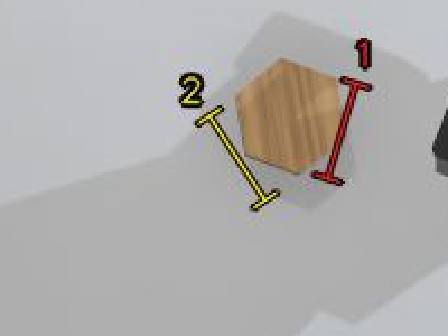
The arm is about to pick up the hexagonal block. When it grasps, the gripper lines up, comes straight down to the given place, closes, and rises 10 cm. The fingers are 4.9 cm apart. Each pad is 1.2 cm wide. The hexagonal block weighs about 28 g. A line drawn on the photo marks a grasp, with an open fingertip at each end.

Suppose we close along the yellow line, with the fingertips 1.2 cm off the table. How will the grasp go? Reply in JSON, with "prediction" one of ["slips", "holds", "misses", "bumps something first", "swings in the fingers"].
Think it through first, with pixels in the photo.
Open fingertips: (209, 116) and (265, 200)
Way in: clear.
The fingers overlap it by 1.0 cm from their tips.
They meet a corner or a slope.
That's too steep for friction to hold.
Answer: {"prediction": "slips"}
